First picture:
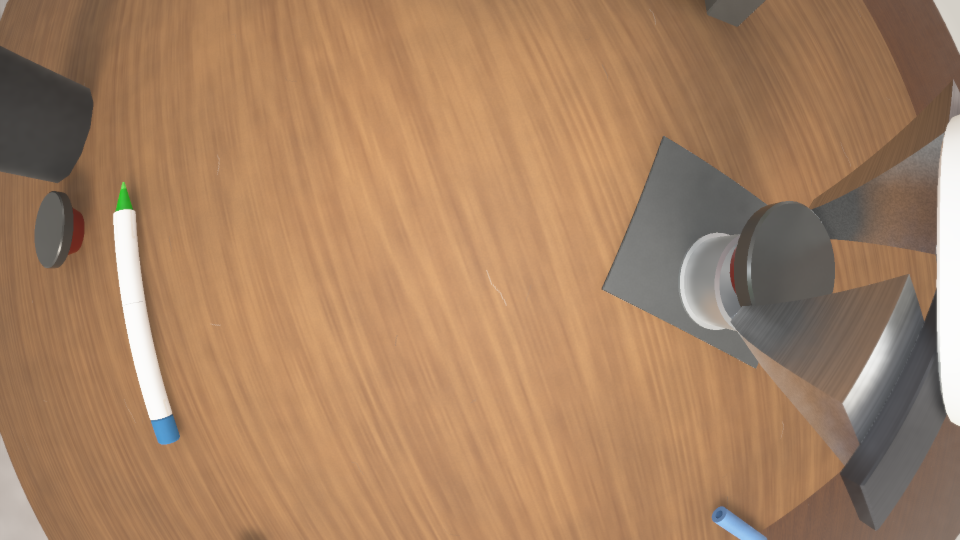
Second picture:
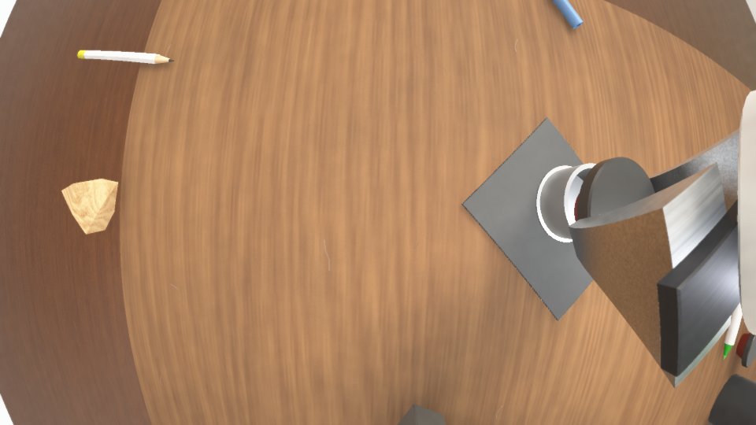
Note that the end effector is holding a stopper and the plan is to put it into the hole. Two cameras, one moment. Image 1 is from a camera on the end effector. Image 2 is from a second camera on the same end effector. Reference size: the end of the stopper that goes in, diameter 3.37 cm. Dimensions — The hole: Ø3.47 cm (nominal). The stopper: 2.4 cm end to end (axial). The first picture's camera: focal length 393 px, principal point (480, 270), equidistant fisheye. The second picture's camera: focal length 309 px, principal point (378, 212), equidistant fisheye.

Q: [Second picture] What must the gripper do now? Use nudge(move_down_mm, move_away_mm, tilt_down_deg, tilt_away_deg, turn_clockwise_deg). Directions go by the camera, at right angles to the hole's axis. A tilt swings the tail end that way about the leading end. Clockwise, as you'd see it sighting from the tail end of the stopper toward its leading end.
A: nudge(-4.6, 1.6, 0, 0, 0)

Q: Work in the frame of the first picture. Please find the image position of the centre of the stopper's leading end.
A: (755, 270)

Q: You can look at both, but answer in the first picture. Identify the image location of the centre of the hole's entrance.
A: (753, 283)

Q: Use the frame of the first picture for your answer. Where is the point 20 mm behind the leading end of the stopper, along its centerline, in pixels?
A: (789, 270)

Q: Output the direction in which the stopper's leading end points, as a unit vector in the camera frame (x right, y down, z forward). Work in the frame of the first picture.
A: [0.00, 0.00, 1.00]

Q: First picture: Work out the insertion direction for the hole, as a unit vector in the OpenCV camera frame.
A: [0.00, 0.00, 1.00]

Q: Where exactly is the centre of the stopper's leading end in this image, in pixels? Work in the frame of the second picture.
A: (594, 211)

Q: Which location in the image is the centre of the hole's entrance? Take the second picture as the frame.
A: (594, 202)

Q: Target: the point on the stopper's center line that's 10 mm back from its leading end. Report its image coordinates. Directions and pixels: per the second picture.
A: (607, 211)

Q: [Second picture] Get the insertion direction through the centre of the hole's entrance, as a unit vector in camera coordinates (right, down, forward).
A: [0.00, 0.00, 1.00]

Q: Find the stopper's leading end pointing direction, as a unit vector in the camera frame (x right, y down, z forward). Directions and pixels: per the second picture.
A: [0.00, 0.00, 1.00]

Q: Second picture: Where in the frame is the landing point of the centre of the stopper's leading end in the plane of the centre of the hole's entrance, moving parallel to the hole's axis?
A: (592, 211)

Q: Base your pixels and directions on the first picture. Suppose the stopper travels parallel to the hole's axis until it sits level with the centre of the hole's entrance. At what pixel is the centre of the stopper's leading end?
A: (752, 270)

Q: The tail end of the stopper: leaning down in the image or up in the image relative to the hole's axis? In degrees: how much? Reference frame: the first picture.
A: 0°

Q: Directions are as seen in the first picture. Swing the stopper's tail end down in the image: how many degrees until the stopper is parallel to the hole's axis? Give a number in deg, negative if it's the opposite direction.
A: 0
